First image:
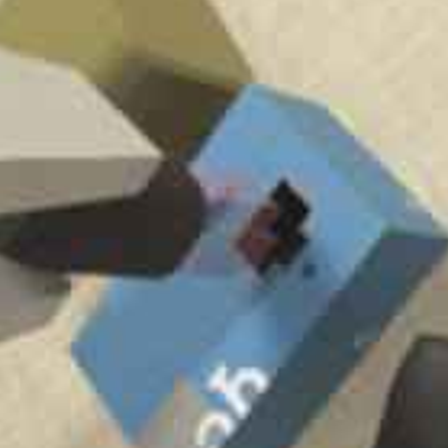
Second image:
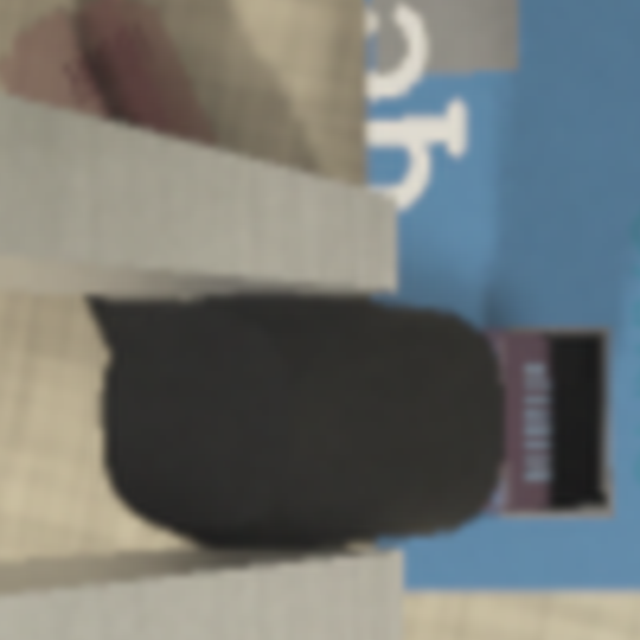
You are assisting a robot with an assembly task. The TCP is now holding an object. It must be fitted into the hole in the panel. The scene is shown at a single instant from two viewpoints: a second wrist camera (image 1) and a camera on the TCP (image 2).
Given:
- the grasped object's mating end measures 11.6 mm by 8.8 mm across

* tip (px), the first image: [242, 227]
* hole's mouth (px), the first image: [272, 227]
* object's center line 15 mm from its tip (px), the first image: [161, 216]
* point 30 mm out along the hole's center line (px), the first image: [109, 201]
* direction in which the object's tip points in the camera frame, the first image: [0.59, 0.10, 0.81]
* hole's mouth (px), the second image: [556, 422]
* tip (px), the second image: [502, 423]
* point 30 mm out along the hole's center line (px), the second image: [363, 425]
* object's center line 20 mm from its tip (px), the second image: [367, 422]
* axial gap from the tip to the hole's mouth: 7.2 mm
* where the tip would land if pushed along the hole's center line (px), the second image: [542, 422]
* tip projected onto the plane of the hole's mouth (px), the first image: [276, 232]
